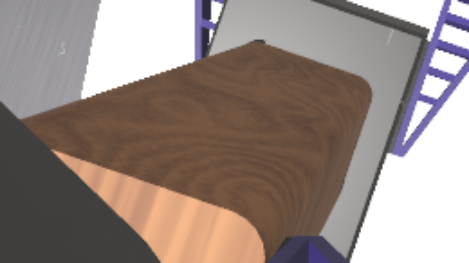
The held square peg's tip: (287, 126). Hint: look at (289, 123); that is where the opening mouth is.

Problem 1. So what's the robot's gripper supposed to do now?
It's lined up and straight, so guide it straight in.
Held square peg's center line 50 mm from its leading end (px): (233, 175)
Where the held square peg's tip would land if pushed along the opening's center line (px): (290, 124)
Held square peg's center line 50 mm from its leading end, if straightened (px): (234, 174)
